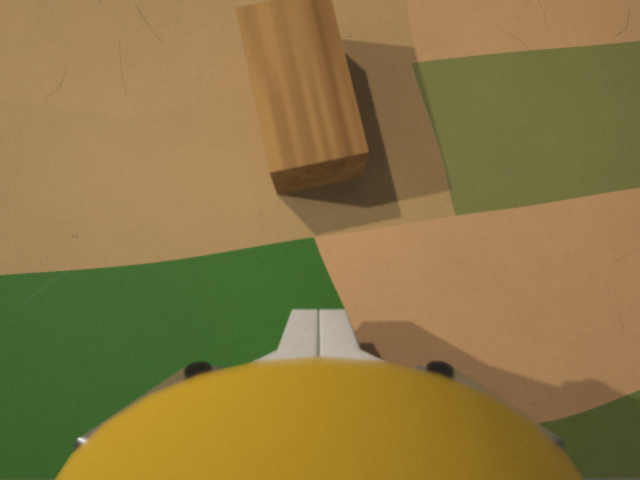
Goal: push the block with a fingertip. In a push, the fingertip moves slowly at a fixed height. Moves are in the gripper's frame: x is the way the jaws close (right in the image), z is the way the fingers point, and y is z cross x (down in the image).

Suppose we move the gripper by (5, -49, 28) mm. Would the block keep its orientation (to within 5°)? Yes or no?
No
